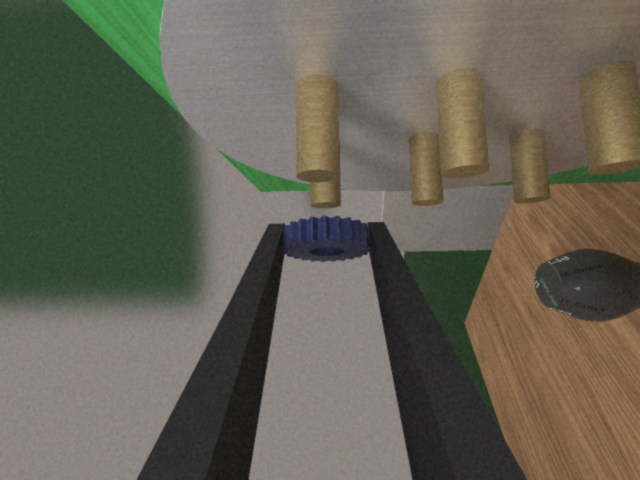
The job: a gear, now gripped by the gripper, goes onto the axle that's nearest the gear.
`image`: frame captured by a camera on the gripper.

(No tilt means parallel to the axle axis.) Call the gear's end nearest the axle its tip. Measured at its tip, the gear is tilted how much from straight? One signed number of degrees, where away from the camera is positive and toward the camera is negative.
+11°
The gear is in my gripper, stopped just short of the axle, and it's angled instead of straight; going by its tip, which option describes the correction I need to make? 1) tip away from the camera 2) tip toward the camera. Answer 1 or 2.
2
